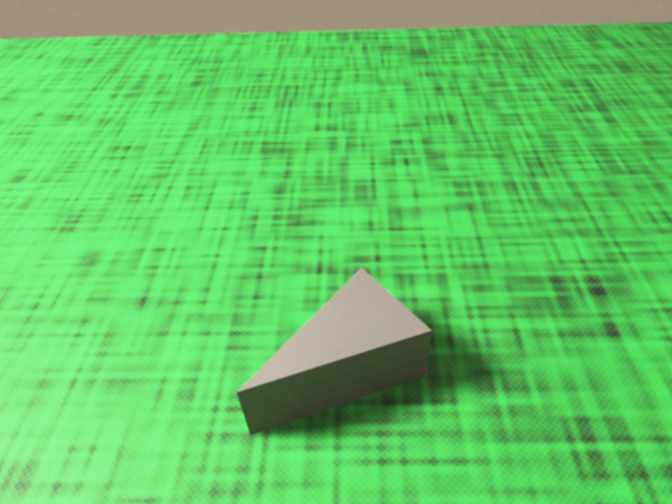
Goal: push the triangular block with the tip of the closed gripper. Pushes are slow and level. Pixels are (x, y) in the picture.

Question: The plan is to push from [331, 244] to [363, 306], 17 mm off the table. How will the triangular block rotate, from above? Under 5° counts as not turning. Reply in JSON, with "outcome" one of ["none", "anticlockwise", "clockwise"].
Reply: {"outcome": "clockwise"}
